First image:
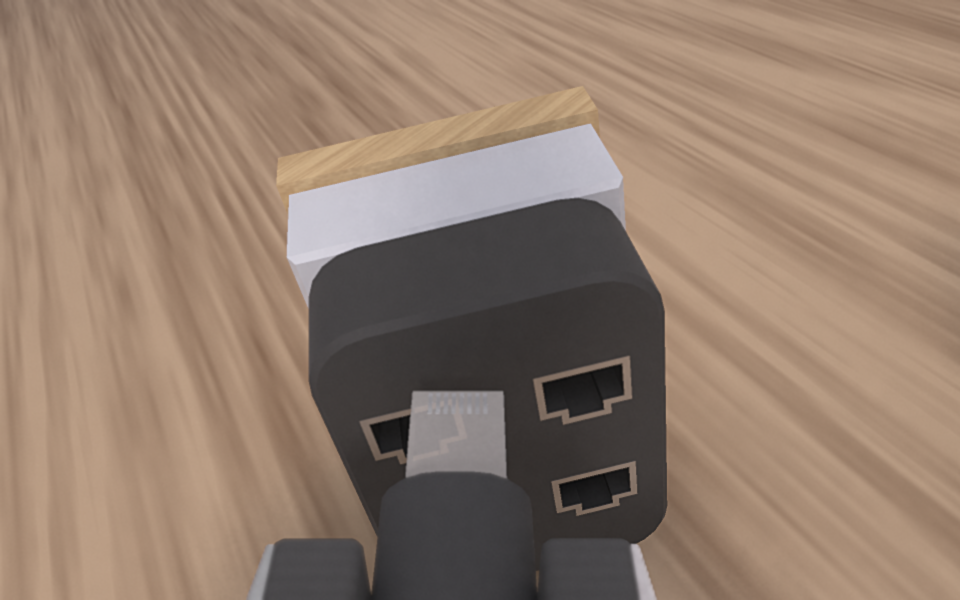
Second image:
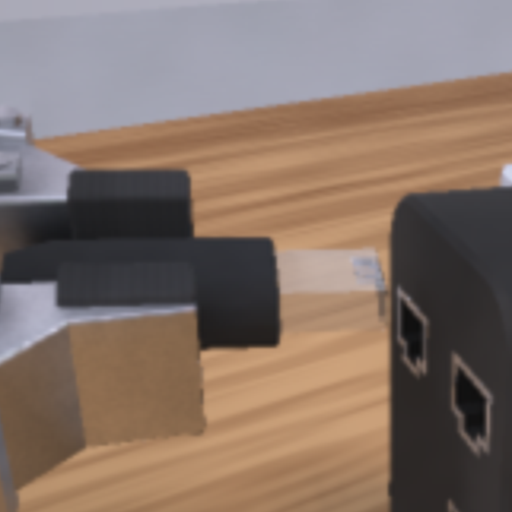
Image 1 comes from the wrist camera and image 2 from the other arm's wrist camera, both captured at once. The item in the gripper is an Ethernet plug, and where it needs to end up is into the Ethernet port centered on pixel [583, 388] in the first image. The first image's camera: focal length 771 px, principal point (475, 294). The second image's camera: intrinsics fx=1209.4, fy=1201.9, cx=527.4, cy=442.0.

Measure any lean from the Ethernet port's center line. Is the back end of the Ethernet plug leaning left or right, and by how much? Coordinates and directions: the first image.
Left, 9°
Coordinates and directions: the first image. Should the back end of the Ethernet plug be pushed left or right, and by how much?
Right, 9°
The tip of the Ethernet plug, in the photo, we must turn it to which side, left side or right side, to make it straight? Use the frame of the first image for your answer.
left
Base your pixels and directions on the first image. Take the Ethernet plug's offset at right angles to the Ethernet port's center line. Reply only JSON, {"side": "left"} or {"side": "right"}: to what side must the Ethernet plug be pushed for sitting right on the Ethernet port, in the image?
{"side": "right"}
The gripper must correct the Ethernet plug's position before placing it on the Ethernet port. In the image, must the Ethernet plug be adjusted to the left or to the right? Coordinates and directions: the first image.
To the right
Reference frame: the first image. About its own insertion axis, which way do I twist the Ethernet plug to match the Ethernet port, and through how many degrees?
Counterclockwise, through 10 degrees.
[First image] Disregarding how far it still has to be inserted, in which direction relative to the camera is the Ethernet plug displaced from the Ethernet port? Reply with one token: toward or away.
toward
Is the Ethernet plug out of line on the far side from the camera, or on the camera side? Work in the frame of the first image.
On the camera side, 11.9 mm.
